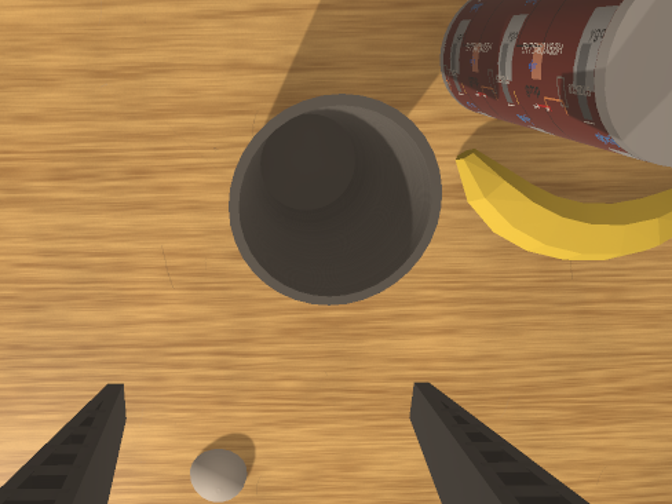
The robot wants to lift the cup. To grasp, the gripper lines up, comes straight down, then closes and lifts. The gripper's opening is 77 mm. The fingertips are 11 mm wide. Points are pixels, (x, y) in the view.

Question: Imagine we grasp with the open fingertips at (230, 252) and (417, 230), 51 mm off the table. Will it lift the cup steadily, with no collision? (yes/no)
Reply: yes
